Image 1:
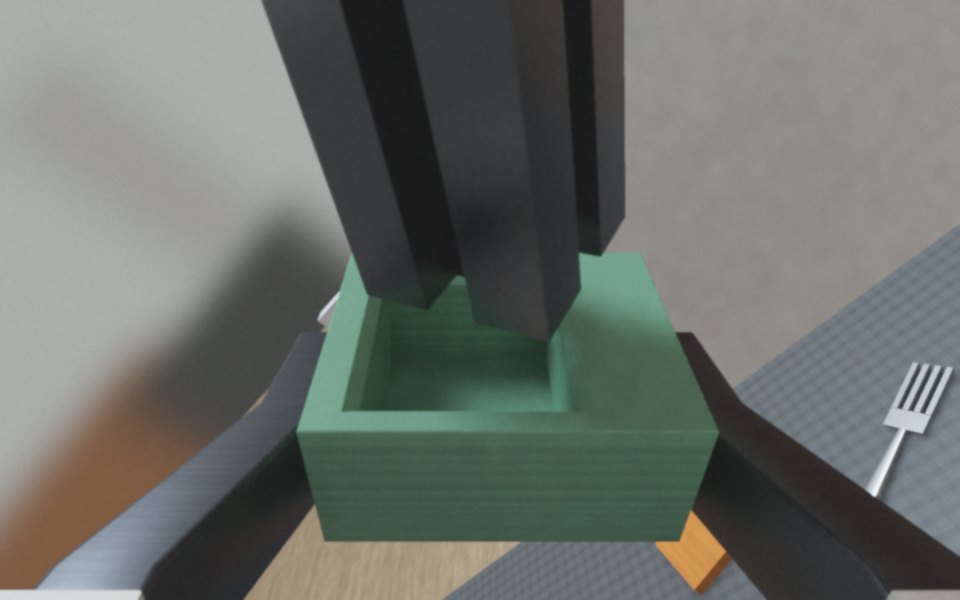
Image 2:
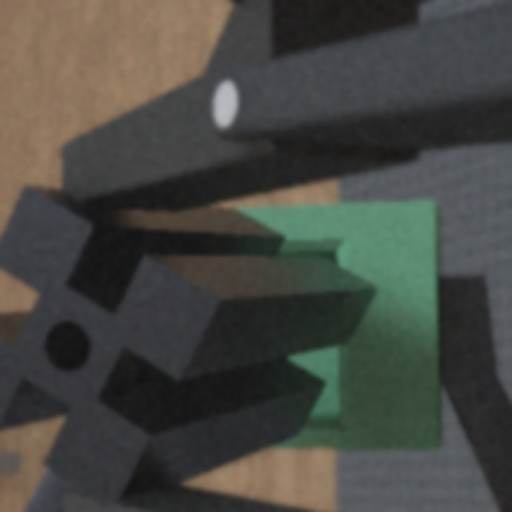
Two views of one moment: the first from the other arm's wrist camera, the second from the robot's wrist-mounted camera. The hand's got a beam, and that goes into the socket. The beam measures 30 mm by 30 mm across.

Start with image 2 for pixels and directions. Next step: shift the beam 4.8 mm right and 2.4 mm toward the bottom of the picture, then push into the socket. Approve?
Not yet. That move goes the wrong way. Swing the beam's rear end 10° right and 3° toward the top of the picture, pivoting on its tip. Twist it 30° counterclockwise, as seen from its rear end. Move the beam 4.8 mm left and 2.4 mm toward the bottom of the picture. Then push it straight in.
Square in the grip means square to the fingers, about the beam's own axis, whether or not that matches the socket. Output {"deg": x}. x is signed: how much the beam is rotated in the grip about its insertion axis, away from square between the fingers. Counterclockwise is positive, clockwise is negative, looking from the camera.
{"deg": -30}
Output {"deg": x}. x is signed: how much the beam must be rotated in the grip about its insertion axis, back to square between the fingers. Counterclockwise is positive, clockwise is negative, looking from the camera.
{"deg": 30}
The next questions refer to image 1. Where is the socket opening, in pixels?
[468, 330]
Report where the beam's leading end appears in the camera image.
[499, 255]
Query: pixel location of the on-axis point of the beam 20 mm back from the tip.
[479, 135]
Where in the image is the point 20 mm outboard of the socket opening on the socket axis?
[468, 224]
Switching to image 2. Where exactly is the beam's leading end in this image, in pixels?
[266, 321]
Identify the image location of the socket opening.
[252, 335]
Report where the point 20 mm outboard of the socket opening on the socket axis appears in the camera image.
[233, 334]
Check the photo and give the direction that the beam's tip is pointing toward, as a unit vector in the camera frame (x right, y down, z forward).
[0.43, -0.04, 0.90]
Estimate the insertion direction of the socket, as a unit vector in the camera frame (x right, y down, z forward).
[0.27, 0.02, 0.96]
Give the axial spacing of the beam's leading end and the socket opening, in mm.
13.2
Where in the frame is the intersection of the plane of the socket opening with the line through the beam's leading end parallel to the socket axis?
[277, 322]
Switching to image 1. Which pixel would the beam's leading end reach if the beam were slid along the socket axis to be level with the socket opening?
[497, 321]
